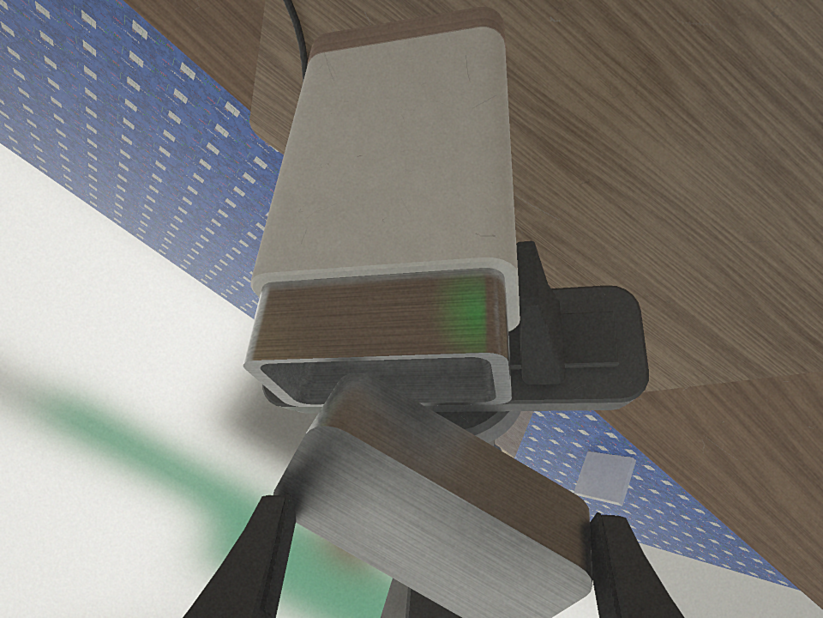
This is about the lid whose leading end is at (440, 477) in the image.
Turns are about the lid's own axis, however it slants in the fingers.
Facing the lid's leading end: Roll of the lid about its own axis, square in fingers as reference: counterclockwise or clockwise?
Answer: Counterclockwise
